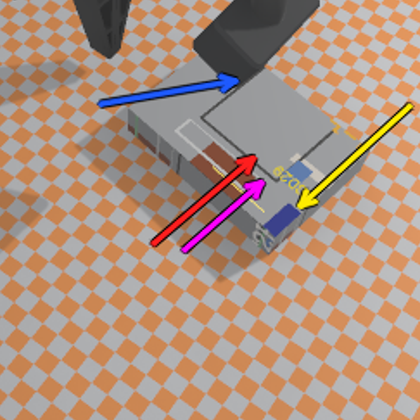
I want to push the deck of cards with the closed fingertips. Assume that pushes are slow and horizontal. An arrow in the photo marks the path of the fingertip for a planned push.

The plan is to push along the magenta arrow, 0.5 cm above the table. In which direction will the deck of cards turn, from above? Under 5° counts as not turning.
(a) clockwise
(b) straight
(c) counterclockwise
c
